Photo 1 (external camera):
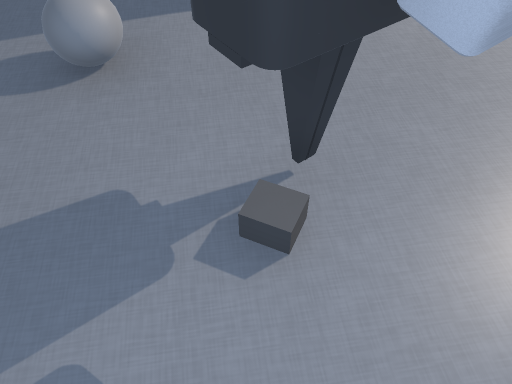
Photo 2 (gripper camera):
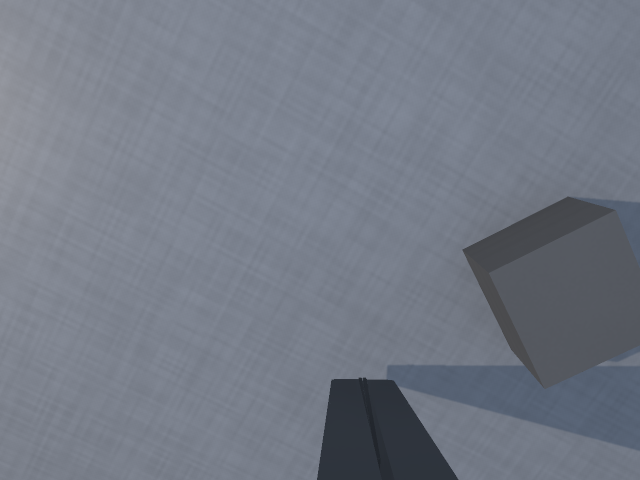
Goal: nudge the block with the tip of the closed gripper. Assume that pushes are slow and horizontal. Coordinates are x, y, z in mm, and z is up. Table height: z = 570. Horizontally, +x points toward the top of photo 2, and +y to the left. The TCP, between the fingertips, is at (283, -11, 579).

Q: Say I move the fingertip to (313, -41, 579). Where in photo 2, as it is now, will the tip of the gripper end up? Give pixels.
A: (509, 259)

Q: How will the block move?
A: It slides, and turns clockwise by about 35° (seen from above).

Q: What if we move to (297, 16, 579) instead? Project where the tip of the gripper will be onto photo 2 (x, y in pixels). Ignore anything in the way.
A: (239, 329)
